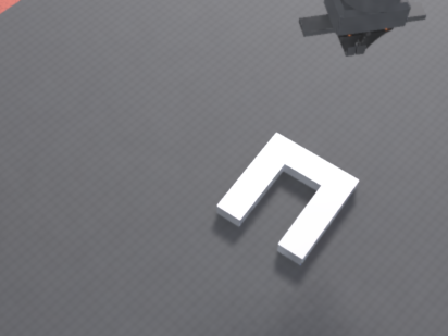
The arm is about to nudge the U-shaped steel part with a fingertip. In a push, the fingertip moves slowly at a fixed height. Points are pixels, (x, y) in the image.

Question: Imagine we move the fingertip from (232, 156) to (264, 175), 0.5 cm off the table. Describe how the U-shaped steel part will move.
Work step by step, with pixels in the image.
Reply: In the image, it goes mostly right.
The center of mass is at (291, 191).
The push's line passes through the center of mass.
Pushing right, through the center of mass, slides it with almost no turn.
Answer: It slides along with almost no turn.
